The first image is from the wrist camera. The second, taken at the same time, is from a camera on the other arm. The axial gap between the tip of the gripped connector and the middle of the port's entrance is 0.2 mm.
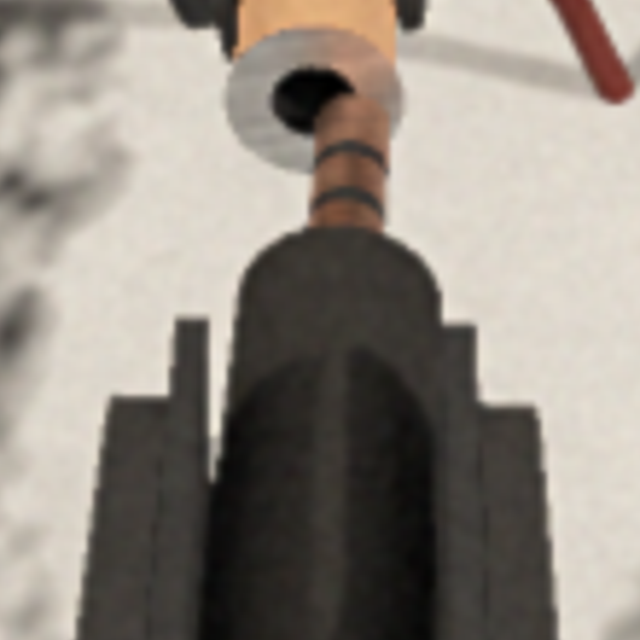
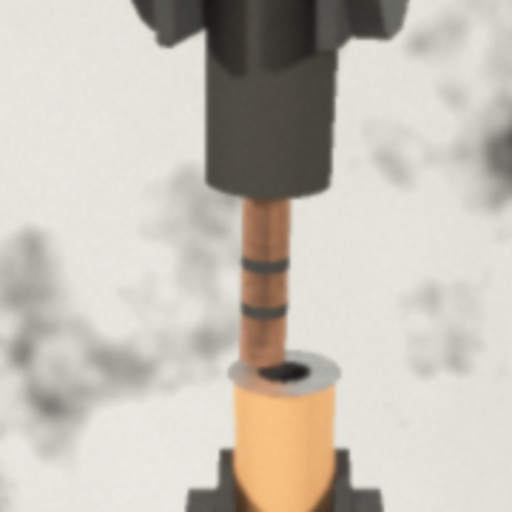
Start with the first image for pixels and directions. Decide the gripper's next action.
Swing the gripped connector's rear end 2° to the right, pivoting on its tip. Shift the gripped connector 1.9 mm to the left and 0.8 mm nearer to the camera. Then guide it straight in.
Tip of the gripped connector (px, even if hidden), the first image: (354, 118)
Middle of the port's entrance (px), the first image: (314, 101)
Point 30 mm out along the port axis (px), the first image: (299, 550)
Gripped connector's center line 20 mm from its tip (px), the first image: (332, 397)
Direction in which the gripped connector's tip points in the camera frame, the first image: [0.05, -0.63, 0.78]
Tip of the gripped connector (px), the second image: (262, 363)
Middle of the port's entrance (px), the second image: (284, 372)
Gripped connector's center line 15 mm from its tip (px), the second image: (268, 166)
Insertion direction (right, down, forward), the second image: [0.00, 0.88, 0.47]
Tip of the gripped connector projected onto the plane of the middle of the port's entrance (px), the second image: (262, 365)
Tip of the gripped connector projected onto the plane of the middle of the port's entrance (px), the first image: (354, 116)
